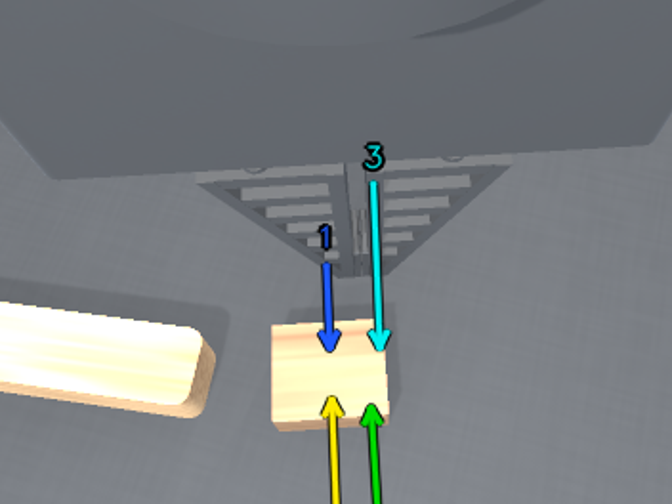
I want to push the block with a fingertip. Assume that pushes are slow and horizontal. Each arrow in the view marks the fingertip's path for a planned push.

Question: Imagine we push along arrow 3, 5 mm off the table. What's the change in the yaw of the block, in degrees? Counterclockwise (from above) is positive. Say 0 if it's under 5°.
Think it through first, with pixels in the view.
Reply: The push goes from [373, 183] to [379, 347].
In the view, it goes mostly down.
The center of mass is at [330, 375].
The push's line passes right of the center of mass.
Pushing down, right of the center of mass, turns it clockwise.
Answer: -17
